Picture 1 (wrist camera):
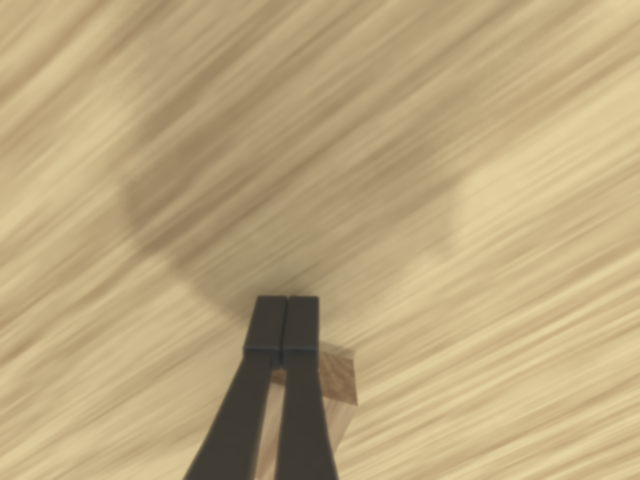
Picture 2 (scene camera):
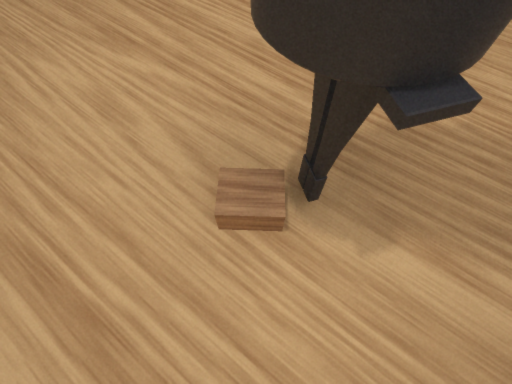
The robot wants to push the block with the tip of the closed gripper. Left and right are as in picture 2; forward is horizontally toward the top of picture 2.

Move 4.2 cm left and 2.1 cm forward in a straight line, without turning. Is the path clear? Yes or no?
No
